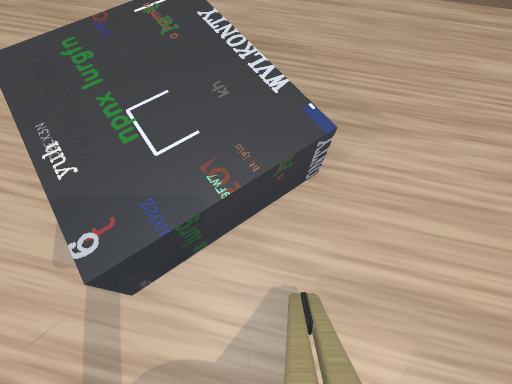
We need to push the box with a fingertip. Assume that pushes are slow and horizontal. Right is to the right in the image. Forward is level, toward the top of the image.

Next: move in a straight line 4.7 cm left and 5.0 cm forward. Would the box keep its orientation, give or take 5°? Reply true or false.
true

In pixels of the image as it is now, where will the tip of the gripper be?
[206, 196]
